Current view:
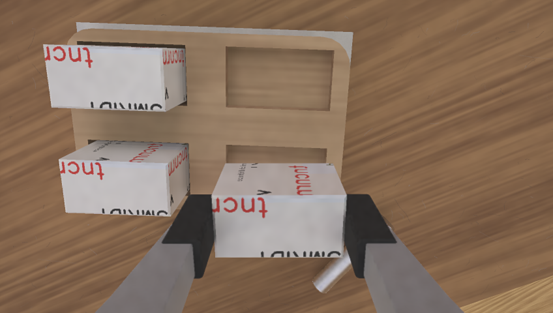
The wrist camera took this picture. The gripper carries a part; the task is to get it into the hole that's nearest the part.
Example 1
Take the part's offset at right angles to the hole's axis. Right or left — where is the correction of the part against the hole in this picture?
Left
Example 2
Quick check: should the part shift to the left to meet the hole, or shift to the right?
It should shift to the left.
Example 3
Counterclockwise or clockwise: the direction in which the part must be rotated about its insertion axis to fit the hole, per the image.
clockwise
